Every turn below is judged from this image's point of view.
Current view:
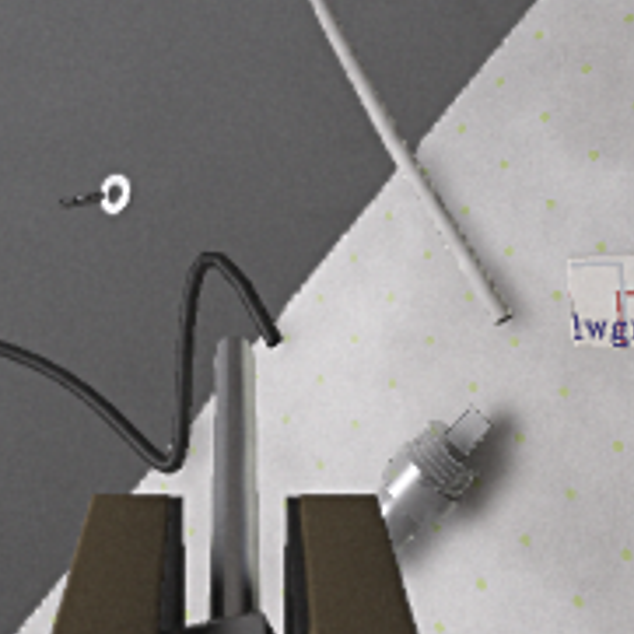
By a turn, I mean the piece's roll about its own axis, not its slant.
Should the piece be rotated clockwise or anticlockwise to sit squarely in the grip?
clockwise

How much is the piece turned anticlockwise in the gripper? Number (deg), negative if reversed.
20
